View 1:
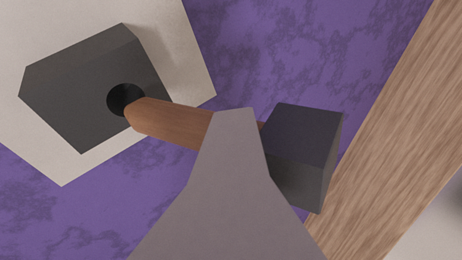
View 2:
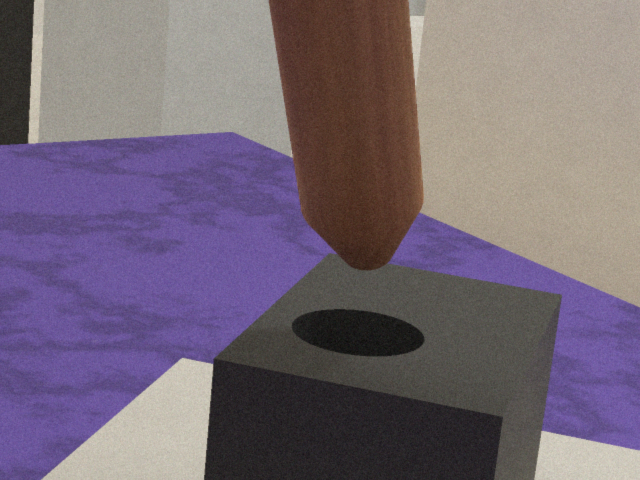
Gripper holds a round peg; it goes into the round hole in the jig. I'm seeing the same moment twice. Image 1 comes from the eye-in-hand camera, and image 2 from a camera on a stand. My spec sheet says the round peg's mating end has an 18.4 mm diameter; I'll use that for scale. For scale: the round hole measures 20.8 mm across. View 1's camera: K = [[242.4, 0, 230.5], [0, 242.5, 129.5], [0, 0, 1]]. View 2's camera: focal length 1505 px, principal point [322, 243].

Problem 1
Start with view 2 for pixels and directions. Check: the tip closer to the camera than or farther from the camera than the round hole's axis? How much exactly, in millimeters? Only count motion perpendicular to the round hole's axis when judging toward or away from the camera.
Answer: 0.8 mm farther
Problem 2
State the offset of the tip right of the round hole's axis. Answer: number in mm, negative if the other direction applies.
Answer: 0.2
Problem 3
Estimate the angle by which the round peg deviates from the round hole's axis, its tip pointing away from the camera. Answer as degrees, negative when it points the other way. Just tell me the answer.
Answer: 28
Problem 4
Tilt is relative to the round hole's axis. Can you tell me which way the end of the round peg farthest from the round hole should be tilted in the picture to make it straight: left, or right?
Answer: Right
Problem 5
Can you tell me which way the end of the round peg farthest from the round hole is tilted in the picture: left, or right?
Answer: Left
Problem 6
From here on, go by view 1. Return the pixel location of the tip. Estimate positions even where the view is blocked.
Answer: [130, 111]
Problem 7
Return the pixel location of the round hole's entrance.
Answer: [126, 100]
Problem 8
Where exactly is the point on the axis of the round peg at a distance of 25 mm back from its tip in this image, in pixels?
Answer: [165, 120]
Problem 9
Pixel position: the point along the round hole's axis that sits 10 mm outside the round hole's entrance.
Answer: [130, 108]
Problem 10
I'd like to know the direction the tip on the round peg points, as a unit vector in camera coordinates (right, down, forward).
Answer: [-0.86, -0.21, 0.47]
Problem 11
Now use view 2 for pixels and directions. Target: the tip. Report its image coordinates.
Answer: [368, 252]
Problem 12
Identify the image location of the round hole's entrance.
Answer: [358, 331]
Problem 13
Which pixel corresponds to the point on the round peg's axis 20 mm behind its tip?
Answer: [356, 153]
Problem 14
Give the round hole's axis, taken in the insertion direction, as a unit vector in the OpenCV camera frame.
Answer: [-0.10, 0.95, 0.29]
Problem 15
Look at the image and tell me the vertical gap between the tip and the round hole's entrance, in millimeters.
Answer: 12.7
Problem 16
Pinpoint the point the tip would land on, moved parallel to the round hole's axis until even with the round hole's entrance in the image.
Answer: [359, 330]
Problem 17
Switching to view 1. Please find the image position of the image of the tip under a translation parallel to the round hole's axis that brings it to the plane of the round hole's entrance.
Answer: [125, 101]
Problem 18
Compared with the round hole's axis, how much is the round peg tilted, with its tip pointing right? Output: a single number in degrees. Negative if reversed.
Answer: -29
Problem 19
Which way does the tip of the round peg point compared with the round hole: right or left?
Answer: Left
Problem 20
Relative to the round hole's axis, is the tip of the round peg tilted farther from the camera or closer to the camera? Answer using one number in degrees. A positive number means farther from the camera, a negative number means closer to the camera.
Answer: 1
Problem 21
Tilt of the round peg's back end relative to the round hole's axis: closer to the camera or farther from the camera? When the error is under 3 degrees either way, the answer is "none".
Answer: none
